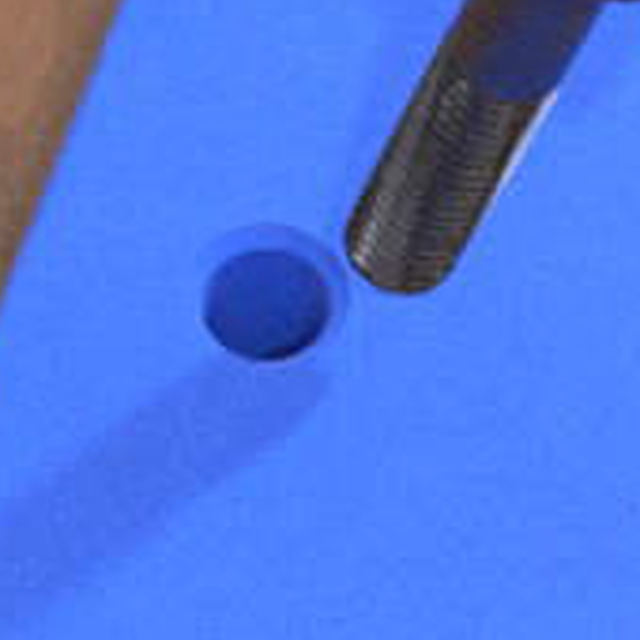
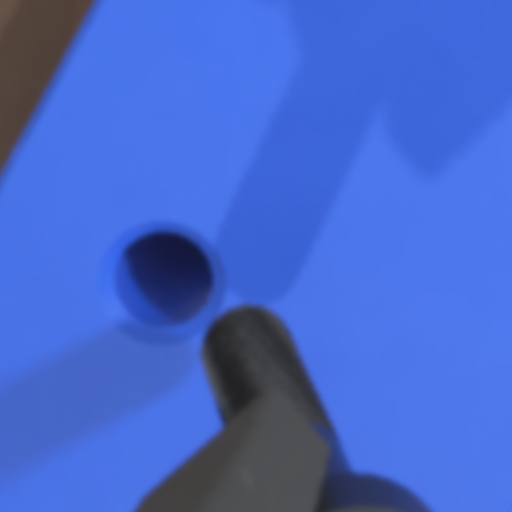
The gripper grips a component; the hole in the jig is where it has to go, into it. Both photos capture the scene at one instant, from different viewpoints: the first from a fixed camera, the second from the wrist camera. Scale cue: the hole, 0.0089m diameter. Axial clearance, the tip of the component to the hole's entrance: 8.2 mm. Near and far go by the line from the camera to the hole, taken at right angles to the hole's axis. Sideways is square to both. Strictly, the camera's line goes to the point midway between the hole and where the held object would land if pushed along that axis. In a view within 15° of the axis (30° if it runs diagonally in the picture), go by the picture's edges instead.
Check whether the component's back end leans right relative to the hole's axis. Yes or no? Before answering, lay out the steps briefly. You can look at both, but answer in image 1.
Tip at (398, 247)
20 mm back along its center line: (487, 86)
If it were straight, that would be at (406, 83)
The difference has a component of 81.4 px right
At about 16.11 px/mm, that's 81.4 / 16.11 = 5.1 mm
Its back end leans asin(5.1 / 20) = 15° that way, so its tip points left
Final answer: Yes
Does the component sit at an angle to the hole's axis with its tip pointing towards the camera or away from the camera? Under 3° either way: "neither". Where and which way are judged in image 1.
neither
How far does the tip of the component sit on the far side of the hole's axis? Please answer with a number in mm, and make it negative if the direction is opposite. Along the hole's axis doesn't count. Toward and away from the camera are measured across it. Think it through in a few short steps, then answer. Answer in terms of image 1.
Image 1: tip at (398, 247), hole at (265, 295)
Image 2: tip at (245, 346), hole at (161, 283)
Let g be the gap along the axis, d the offset away from image 1's camera, and s the offset to the right in image 1
s ≈ 8.7 mm
In image 1 it looks 3.1 mm out along the axis: 0.5 g + 0.87 d - 0.03 s = 3.1
In image 2 it looks 1.9 mm out along the axis: 0.34 g - 0.92 d - 0.19 s = 1.9
Solving: g = 8.2 mm, d = -0.8 mm
Final answer: -0.8
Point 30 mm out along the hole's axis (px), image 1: (267, 51)
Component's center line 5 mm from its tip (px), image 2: (254, 369)
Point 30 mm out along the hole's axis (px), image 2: (101, 414)
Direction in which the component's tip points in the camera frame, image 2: [-0.28, -0.15, 0.95]
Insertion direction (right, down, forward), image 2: [-0.03, -0.11, 0.99]
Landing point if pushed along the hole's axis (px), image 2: (255, 313)
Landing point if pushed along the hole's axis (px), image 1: (394, 310)
